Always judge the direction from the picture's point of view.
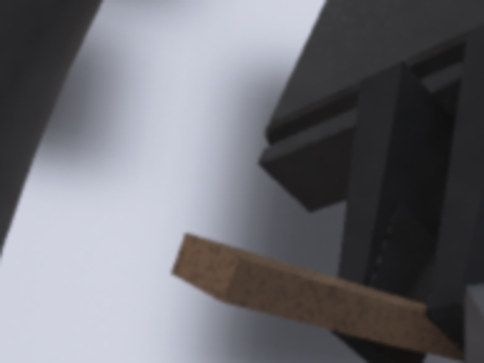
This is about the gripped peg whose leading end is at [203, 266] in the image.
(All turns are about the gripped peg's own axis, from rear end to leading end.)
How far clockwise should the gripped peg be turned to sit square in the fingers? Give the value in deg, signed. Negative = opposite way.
-28.2
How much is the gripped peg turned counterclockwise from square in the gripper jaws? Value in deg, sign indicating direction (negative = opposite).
-28.2
